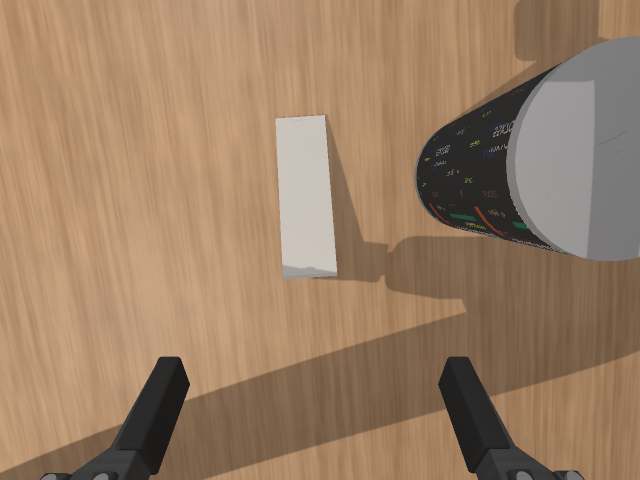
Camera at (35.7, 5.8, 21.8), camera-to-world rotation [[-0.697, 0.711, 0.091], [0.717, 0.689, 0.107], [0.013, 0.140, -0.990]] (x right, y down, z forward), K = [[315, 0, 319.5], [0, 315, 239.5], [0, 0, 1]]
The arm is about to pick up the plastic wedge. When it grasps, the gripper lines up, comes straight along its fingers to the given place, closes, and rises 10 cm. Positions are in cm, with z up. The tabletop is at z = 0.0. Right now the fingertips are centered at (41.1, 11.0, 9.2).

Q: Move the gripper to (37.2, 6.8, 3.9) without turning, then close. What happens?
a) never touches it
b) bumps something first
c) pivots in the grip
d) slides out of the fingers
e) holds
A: a

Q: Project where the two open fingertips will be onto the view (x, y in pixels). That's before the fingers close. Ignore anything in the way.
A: (213, 226) and (405, 227)

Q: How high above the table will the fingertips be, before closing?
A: 3.9 cm
